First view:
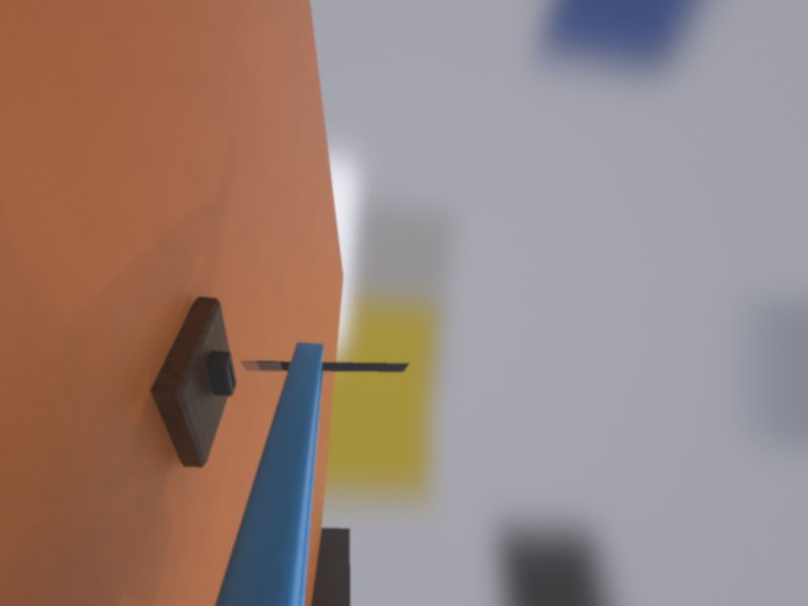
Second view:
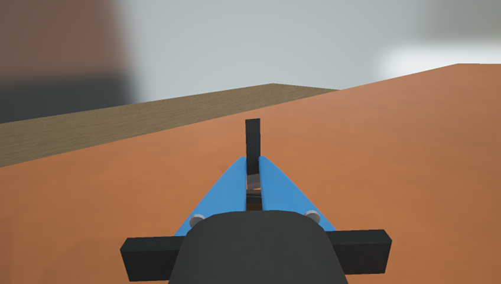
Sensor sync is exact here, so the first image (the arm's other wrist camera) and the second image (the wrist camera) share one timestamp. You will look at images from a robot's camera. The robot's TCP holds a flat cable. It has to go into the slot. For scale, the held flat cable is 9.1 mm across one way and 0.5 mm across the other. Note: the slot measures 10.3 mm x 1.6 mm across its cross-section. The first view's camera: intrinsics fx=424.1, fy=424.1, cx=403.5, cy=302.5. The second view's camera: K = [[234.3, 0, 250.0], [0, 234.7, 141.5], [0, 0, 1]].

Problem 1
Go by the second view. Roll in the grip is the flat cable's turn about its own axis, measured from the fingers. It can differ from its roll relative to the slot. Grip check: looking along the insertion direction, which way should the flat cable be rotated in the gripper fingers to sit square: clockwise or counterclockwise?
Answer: Clockwise
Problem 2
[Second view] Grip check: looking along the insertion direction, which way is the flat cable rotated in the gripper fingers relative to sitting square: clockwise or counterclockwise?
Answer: Counterclockwise
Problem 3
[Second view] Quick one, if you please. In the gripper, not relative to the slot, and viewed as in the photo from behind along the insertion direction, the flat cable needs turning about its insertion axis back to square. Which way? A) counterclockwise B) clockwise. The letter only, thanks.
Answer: B
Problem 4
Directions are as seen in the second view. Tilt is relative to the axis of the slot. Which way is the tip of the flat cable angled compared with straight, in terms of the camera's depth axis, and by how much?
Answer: Toward the camera, 4°
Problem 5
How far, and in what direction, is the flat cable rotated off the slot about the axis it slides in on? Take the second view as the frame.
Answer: 24 degrees counterclockwise
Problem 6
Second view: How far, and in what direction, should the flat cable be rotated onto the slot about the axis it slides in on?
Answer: 24 degrees clockwise
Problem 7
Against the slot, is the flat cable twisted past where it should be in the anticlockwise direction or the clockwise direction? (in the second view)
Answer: anticlockwise
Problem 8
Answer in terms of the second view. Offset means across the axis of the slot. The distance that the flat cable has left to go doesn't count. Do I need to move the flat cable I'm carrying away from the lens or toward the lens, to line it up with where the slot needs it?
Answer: I need to move it toward the lens.
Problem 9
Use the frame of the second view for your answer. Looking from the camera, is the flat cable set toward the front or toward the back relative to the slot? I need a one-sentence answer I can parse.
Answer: It is set toward the back.
